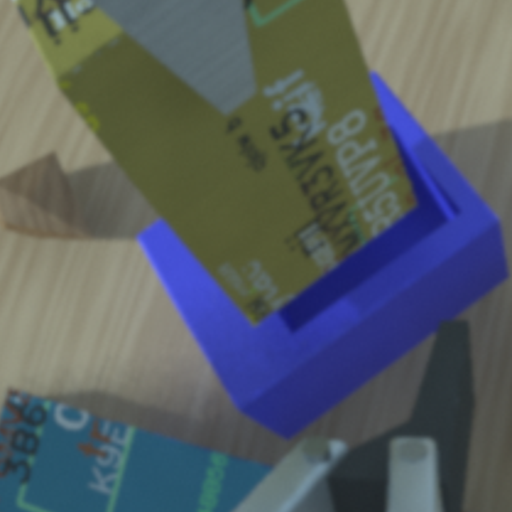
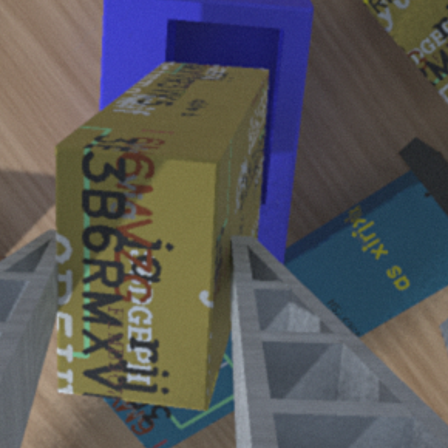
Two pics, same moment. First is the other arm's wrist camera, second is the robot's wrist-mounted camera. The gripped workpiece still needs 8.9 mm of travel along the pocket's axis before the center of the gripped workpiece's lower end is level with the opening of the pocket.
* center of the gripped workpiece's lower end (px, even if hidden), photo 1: (305,226)
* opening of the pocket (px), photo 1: (342,225)
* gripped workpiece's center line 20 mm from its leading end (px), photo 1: (277,178)
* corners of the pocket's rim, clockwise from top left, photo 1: (229,237), (391,124), (462,211), (292,334)
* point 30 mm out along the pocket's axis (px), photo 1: (309,165)
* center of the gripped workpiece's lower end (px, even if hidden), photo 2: (212,151)
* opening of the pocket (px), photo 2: (218,114)
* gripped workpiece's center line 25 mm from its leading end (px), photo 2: (195,179)
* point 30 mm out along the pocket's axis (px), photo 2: (212,148)
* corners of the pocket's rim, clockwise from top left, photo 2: (167,18), (284,29), (265,204), (156,194)
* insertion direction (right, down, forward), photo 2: [0.06, -0.33, 0.94]
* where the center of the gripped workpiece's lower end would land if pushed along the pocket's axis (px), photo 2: (213,141)
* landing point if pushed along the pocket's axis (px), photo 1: (315,241)

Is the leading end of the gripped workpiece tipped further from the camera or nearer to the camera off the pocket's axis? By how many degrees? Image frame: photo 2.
1 deg further

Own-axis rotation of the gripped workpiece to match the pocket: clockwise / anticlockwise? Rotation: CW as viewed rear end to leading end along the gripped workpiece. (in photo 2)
clockwise

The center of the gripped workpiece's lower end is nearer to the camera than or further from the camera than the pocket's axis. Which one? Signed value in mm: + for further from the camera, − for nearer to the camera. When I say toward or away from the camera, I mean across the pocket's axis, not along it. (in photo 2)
7.4

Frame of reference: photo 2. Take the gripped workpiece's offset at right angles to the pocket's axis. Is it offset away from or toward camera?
Away
